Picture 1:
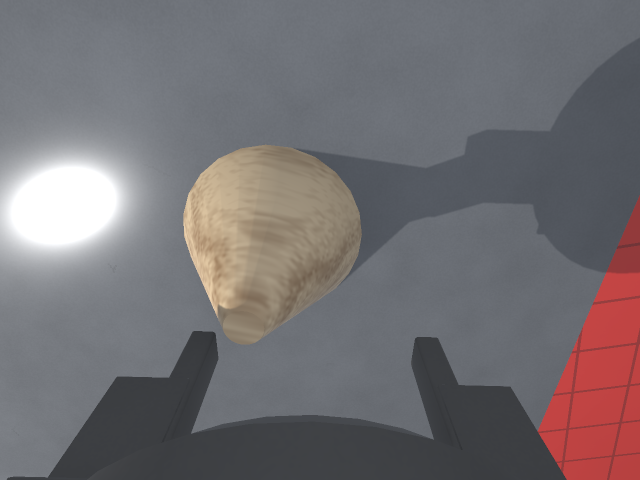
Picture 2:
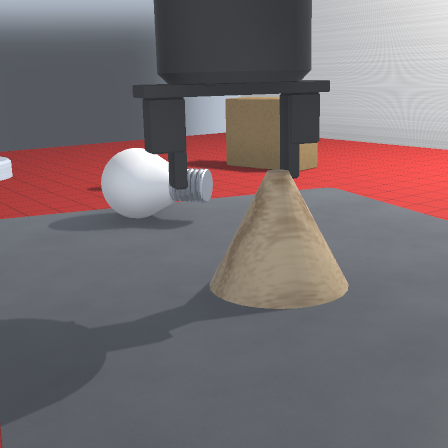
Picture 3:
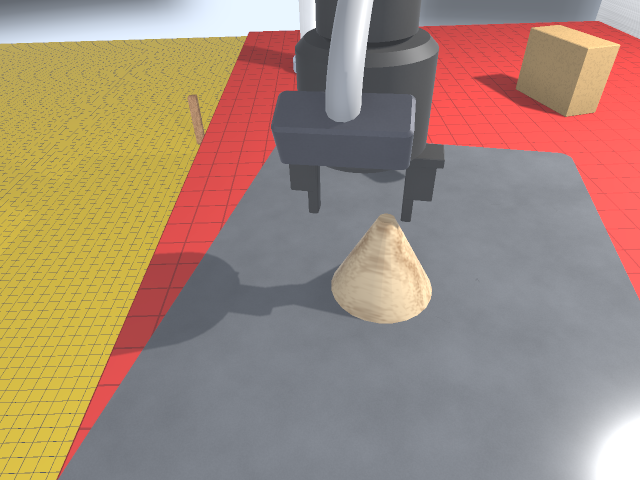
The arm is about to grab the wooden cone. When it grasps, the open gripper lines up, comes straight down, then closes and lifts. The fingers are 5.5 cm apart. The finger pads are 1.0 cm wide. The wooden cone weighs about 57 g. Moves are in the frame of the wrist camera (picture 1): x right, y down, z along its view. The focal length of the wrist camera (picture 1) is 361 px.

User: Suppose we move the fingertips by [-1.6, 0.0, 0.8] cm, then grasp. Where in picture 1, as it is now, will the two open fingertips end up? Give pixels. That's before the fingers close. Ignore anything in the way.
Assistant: [172, 334] and [351, 339]

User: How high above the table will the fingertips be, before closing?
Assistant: 4.6 cm

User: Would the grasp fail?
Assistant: Yes

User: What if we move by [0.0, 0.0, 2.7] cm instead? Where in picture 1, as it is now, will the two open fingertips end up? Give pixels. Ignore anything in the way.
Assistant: [239, 322] and [392, 326]

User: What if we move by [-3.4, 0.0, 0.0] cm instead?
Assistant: [99, 343] and [293, 348]

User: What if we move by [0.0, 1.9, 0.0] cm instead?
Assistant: [218, 412] and [411, 417]
